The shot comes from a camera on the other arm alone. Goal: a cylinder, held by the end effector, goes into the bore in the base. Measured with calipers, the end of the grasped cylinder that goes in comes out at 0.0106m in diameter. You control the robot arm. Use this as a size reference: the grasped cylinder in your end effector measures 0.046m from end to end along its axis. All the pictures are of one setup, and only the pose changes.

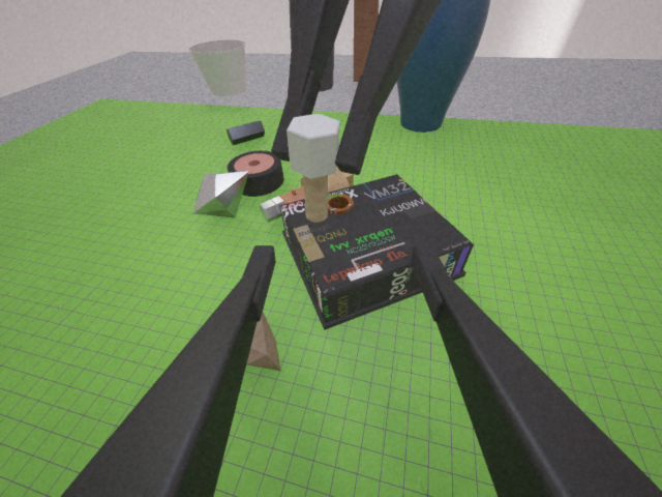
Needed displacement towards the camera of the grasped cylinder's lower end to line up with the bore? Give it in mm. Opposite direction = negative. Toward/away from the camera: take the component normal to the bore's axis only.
-28
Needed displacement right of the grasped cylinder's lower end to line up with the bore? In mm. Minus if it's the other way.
+12
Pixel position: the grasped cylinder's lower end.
(316, 216)
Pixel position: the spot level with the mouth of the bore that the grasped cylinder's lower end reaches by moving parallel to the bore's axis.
(318, 235)

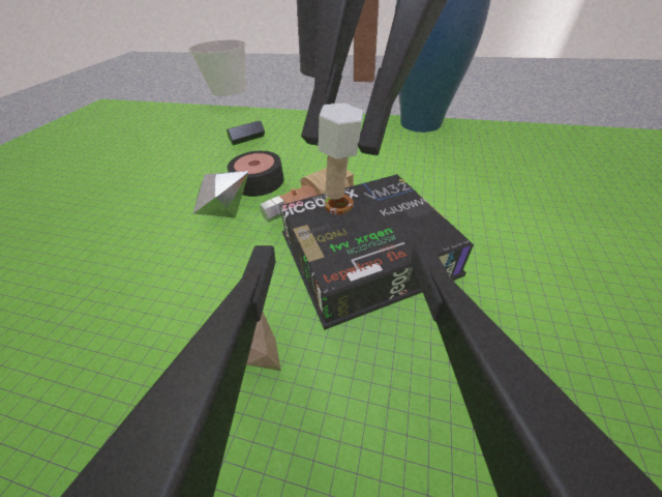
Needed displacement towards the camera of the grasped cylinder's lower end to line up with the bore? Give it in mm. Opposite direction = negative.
-4
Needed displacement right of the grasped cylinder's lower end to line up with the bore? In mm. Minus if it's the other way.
+2
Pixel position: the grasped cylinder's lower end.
(334, 194)
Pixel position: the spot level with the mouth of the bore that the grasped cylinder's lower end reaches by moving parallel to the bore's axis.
(334, 206)

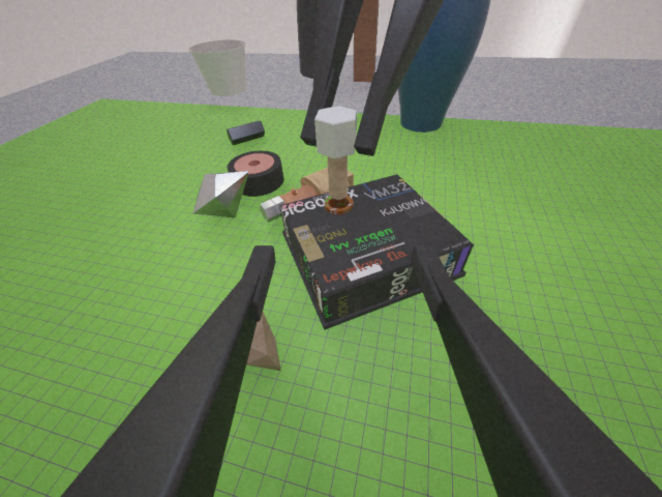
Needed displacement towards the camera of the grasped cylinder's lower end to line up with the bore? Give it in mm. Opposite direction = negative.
0
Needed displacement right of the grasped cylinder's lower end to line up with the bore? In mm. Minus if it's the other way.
0
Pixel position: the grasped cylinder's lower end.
(338, 195)
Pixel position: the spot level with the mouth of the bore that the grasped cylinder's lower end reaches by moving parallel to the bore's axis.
(338, 202)

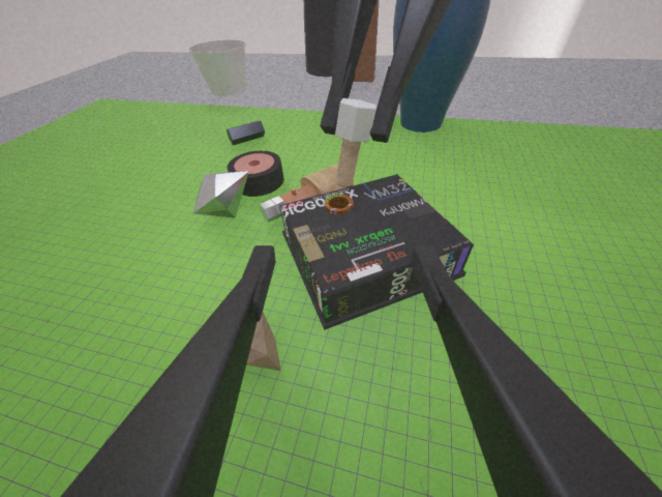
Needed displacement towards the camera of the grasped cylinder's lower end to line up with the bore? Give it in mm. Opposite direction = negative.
+14
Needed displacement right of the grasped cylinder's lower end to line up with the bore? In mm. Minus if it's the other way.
-3
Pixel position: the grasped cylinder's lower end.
(343, 184)
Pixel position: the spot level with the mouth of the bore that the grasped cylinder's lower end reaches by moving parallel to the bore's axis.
(343, 188)

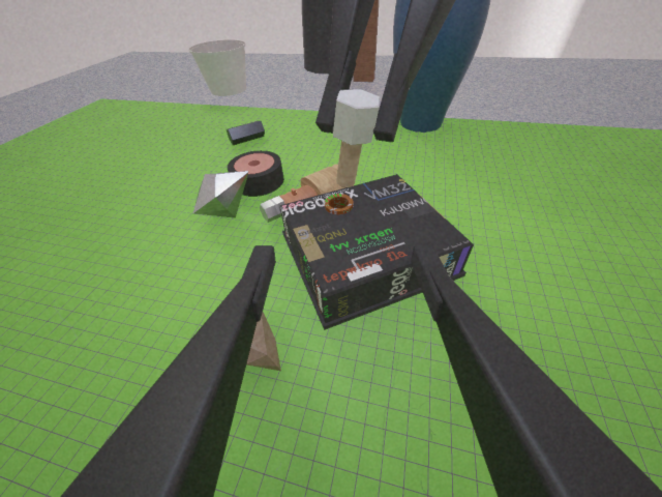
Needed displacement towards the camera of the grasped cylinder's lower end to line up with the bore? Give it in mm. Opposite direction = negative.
0
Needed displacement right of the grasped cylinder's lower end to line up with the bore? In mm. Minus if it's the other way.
-4
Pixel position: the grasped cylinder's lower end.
(345, 183)
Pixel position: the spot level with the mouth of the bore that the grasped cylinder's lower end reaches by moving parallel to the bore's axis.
(345, 201)

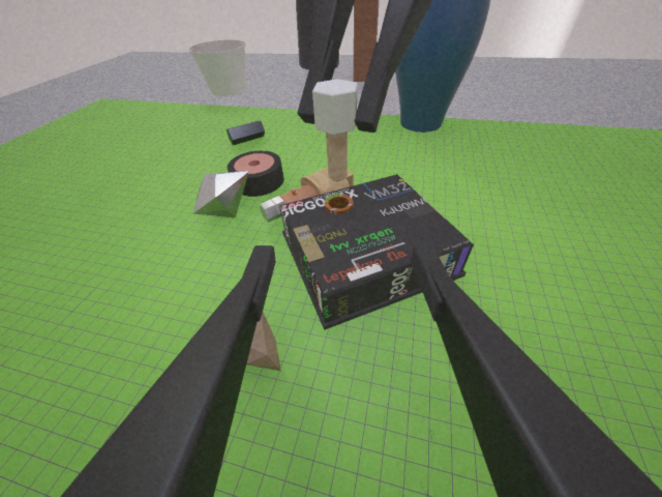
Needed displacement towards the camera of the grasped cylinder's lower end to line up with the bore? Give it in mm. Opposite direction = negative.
0
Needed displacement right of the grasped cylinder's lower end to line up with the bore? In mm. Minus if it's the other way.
0
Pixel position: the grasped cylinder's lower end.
(337, 177)
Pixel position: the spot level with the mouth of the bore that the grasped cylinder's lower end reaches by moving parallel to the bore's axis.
(338, 202)

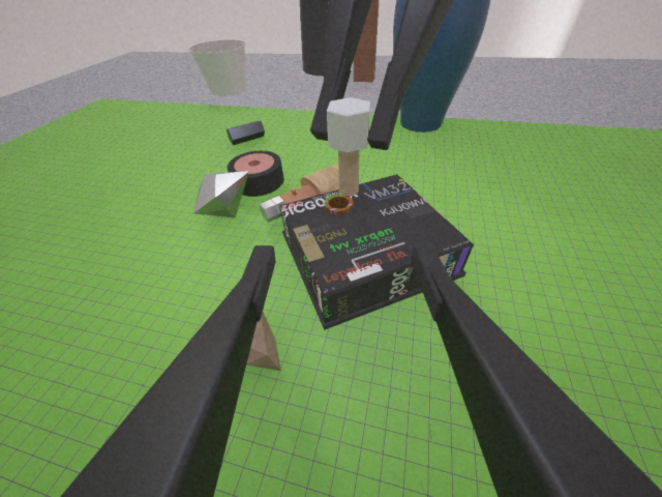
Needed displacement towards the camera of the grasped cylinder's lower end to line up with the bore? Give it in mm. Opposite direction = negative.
-4
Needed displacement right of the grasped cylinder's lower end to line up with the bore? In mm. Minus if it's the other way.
-6
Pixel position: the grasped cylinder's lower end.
(348, 192)
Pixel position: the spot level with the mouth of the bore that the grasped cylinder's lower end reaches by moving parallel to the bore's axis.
(348, 206)

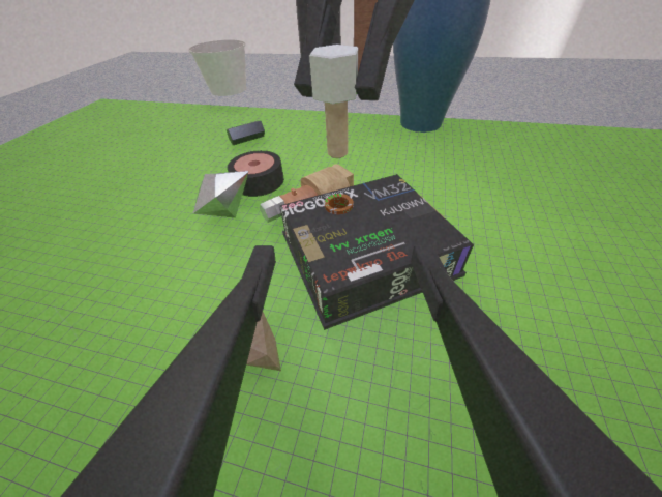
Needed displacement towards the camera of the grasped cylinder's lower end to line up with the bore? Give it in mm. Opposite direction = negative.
0
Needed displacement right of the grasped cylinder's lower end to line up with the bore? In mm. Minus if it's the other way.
0
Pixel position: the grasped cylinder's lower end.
(337, 154)
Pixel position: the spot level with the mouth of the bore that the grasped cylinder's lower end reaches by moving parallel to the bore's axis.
(339, 202)
